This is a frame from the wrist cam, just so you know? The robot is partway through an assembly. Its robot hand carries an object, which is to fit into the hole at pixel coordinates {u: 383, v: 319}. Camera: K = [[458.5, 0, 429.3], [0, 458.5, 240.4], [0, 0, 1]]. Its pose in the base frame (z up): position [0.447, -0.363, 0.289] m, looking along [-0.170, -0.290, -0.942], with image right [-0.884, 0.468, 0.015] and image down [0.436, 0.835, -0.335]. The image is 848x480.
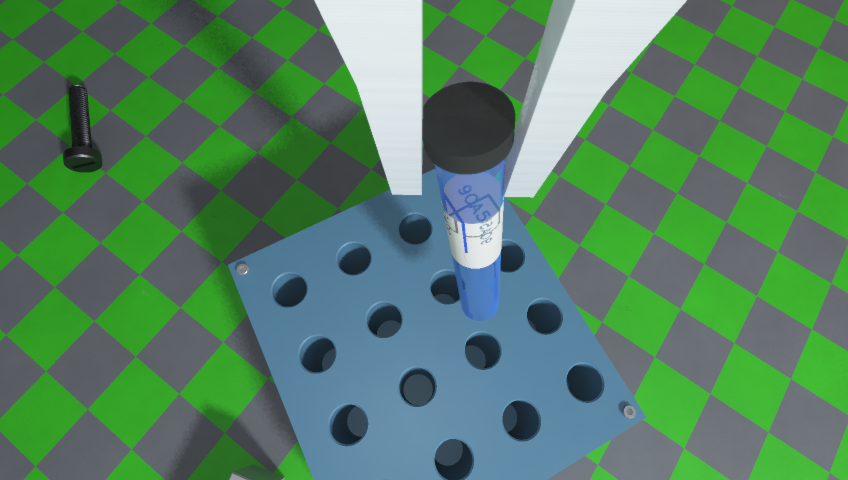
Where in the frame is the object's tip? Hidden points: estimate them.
(479, 303)
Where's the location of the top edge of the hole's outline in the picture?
(384, 302)
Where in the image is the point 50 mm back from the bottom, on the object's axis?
(475, 248)
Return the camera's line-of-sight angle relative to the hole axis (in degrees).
11°
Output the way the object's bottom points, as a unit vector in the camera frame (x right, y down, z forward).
[0.12, 0.44, 0.89]
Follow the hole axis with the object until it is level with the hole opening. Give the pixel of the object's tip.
(472, 315)
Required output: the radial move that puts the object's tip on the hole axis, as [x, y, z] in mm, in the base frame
[35.3, -16.8, 0.0]
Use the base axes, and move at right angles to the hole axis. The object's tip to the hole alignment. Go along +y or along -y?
-y
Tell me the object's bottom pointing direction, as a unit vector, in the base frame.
[-0.07, 0.16, -0.98]
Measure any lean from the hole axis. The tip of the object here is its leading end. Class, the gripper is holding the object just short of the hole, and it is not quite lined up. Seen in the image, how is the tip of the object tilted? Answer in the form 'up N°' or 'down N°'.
down 7°
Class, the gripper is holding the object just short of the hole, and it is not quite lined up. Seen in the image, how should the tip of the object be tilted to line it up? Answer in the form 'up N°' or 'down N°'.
up 7°
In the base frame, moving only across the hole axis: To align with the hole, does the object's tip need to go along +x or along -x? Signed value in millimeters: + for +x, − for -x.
35
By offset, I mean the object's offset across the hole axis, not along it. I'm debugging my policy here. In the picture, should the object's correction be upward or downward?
Downward
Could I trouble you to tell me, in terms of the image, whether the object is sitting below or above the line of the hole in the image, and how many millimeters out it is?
Above, 2 mm
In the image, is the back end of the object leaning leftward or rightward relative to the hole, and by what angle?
Leftward, 8°
